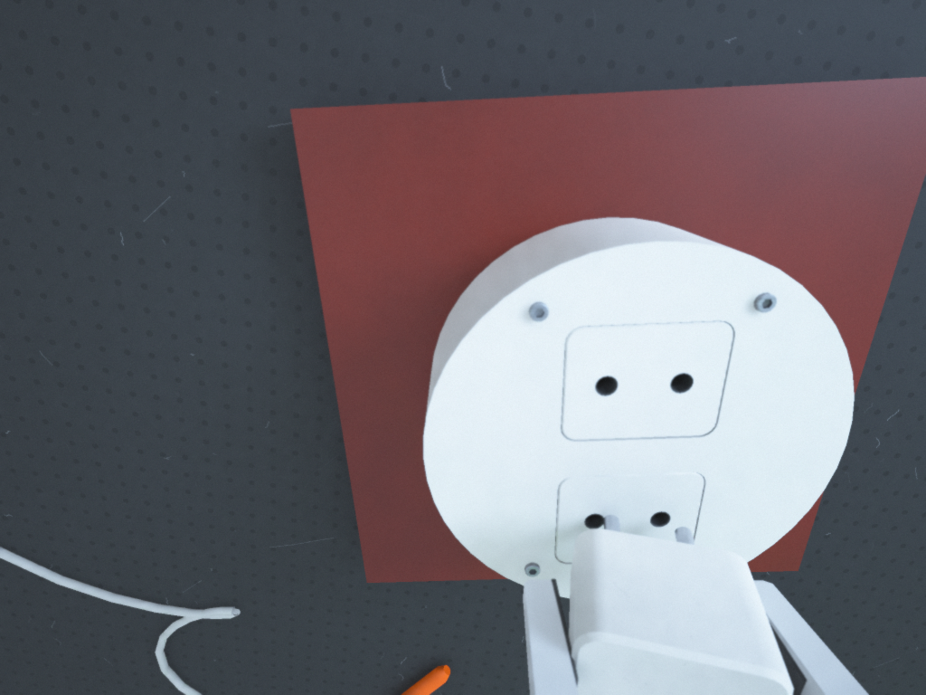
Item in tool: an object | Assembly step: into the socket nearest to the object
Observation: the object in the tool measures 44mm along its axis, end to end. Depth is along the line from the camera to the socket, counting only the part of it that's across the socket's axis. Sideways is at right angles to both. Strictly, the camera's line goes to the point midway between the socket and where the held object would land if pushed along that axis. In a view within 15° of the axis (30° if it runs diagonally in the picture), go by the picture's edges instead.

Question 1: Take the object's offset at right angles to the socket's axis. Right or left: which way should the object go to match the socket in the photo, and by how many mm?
Left, 4 mm

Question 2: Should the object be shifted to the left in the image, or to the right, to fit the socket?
It should be shifted to the left.

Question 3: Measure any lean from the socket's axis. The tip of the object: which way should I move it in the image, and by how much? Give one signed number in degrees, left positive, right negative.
13°

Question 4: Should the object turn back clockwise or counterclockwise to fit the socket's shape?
counterclockwise
